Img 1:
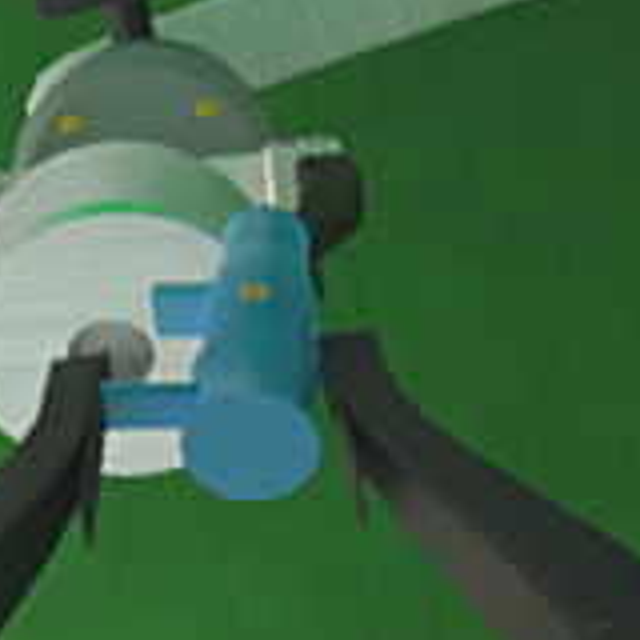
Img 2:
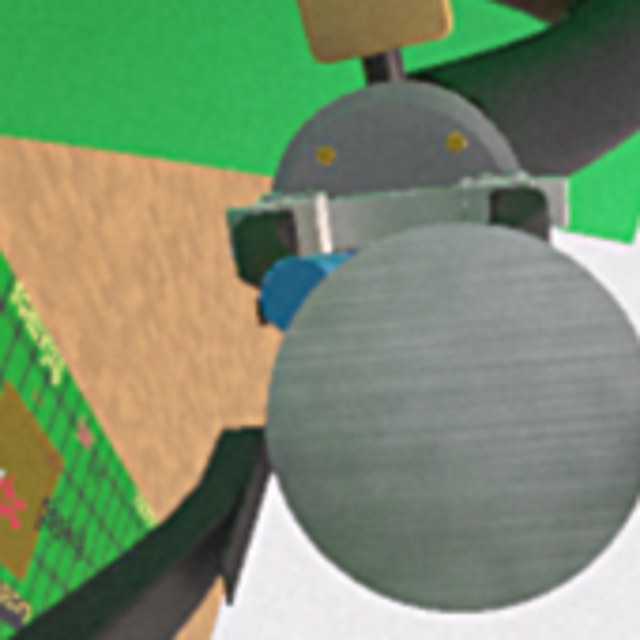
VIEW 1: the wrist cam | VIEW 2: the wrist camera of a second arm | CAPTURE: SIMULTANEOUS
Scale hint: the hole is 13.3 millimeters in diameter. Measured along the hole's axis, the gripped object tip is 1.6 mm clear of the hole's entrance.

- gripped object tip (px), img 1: (266, 239)
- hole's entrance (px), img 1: (111, 356)
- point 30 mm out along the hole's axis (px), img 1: (105, 485)
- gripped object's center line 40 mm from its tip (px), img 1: (252, 411)
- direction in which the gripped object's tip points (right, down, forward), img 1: [0.15, -0.57, 0.80]
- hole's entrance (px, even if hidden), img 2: (475, 408)
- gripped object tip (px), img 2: (297, 296)
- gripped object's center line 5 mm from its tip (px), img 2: (306, 296)
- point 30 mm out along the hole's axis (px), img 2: (473, 393)
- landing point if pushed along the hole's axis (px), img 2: (296, 296)
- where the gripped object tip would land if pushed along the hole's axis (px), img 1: (265, 234)

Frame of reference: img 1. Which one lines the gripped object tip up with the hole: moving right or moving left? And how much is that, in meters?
left, 0.023 m

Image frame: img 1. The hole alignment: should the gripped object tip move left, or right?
left

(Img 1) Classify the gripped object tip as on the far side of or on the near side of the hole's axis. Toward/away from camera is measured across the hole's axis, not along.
near side

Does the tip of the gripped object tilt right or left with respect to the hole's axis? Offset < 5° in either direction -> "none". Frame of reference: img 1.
right

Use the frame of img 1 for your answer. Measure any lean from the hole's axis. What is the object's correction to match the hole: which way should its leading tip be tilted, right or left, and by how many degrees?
Left, 7 degrees

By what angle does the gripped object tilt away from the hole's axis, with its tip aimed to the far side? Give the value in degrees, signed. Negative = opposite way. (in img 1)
0

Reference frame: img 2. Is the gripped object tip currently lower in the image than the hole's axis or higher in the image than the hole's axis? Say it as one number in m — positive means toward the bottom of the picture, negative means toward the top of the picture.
-0.016
